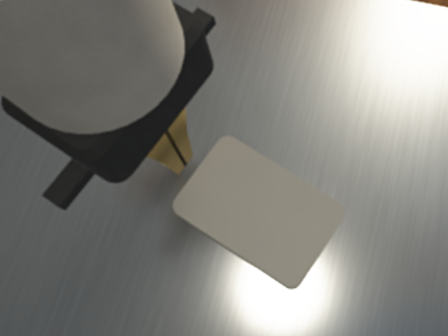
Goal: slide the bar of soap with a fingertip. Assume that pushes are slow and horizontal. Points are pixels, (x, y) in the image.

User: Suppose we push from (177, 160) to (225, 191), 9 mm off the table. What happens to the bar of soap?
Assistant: It slides along with almost no turn.
